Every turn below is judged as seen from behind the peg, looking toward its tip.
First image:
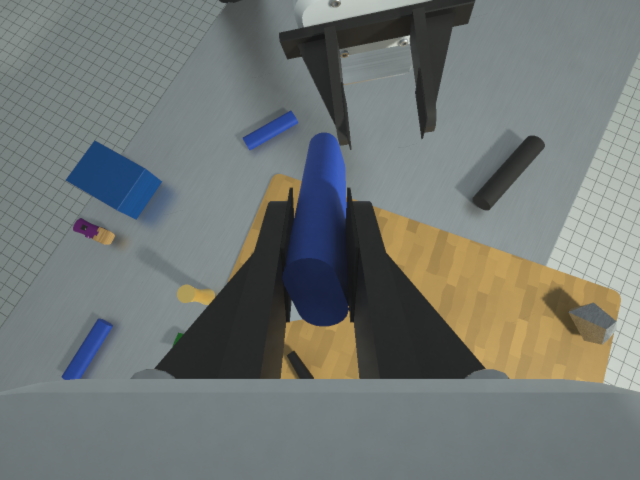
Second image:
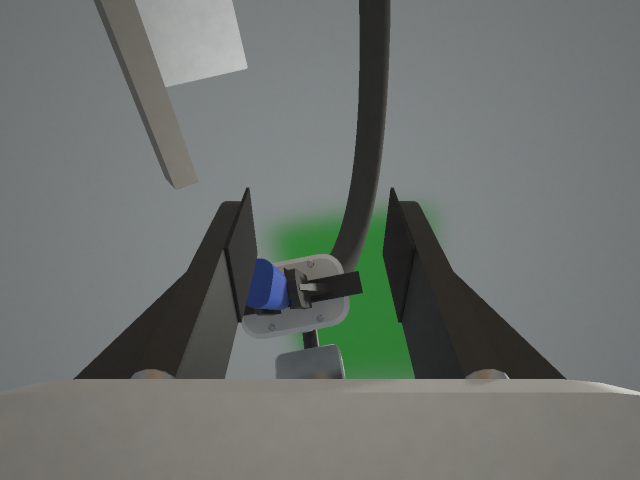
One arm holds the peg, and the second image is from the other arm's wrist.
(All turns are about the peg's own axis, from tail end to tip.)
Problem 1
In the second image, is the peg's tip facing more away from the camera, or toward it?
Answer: Toward
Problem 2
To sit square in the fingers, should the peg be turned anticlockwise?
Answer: No
